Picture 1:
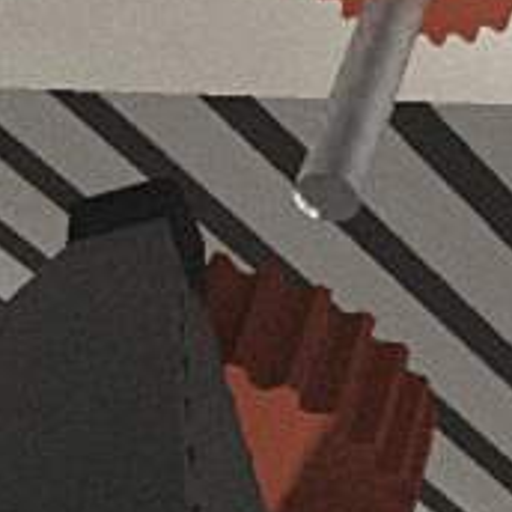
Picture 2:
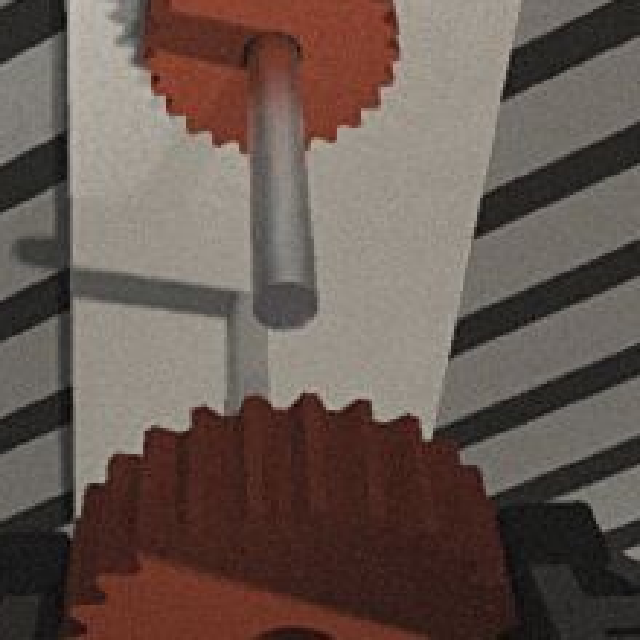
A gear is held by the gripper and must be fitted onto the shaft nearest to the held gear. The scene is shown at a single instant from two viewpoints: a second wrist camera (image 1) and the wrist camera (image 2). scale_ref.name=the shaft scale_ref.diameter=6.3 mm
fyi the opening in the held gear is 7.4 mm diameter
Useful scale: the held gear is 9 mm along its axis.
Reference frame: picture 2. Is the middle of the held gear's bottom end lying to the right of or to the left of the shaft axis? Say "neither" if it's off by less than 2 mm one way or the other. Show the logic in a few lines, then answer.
Leading end at (285, 536), shaft at (285, 306)
Gap along the axis ≈ 22.5 mm
Pushed straight on, it lands at (275, 314)
Its miss has a component of 10.3 px to the left
Scale that way ≈ 10.64 px/mm
Offset = 10.3 / 10.64 = 1.0 mm
Answer: neither
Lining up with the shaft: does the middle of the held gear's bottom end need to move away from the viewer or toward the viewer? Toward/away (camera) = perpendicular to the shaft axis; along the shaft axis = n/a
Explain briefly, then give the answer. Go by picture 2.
Picture 2: leading end at (285, 536), shaft at (285, 306)
Picture 1: leading end at (243, 382), shaft at (326, 197)
Let g be the gap along the axis, d the offset away from picture 2's camera, and s the offset to the right in picture 2
s ≈ -1.0 mm
In picture 2 it looks 16.9 mm out along the axis: 0.72 g + 0.69 d = 16.9
In picture 1 it looks -1.3 mm across the axis (right is positive): -0.88 d + 0.47 s = -1.3
Solving: g = 22.6 mm, d = 0.9 mm
Answer: toward
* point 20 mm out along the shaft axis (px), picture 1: (265, 366)
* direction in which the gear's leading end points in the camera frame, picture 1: [0.32, -0.81, 0.49]
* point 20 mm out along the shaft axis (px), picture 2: (295, 498)
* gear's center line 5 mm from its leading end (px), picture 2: (288, 599)
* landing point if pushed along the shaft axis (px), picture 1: (314, 190)
